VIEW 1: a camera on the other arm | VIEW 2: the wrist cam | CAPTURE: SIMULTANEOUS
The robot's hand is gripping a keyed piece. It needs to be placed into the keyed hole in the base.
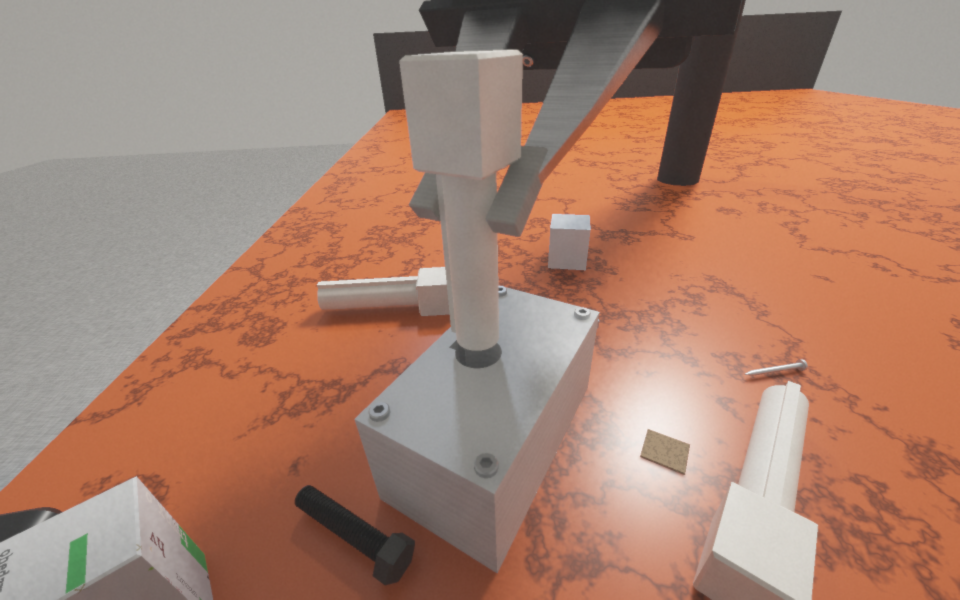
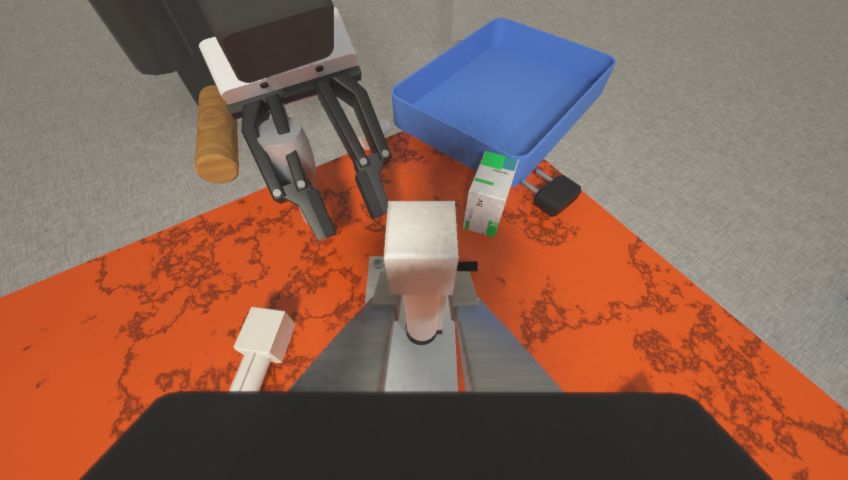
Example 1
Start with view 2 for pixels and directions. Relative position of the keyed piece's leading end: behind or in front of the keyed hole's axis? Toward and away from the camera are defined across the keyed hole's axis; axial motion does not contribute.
in front

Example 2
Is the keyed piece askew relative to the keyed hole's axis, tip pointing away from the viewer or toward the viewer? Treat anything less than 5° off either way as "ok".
ok
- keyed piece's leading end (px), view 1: (477, 336)
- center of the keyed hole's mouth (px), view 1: (478, 352)
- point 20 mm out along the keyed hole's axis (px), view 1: (475, 307)
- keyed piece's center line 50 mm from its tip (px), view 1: (470, 202)
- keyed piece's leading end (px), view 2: (422, 326)
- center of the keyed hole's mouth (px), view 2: (421, 328)
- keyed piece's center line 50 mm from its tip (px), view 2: (421, 281)
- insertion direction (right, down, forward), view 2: [0.00, 0.56, 0.83]
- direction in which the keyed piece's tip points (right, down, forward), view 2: [0.00, 0.56, 0.83]
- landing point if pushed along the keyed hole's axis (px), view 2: (422, 330)
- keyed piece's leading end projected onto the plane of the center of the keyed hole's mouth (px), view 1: (478, 350)

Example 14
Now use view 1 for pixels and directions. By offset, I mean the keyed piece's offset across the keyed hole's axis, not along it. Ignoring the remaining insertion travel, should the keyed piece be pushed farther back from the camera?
No.
